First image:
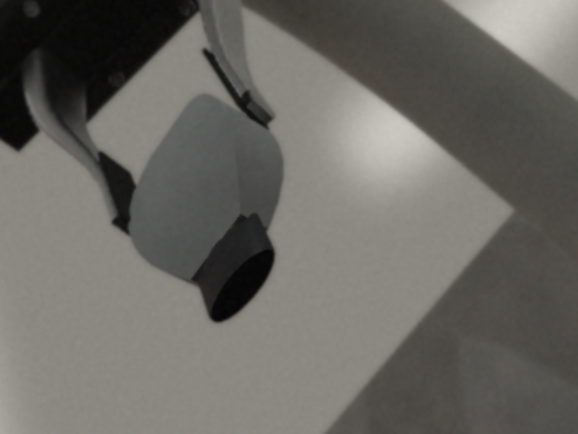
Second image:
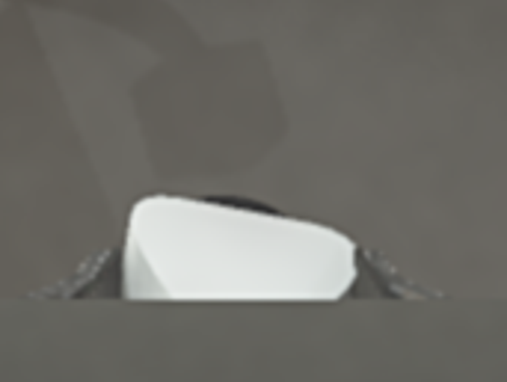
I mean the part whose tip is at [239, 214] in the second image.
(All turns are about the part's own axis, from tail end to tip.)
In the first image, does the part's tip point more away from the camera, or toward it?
Toward

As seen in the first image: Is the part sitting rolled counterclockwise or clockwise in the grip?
Counterclockwise

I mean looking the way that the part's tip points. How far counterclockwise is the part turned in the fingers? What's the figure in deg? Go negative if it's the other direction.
-11

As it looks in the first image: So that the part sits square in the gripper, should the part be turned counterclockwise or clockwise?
Clockwise

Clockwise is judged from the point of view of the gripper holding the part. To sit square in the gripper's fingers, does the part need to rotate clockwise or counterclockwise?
Counterclockwise
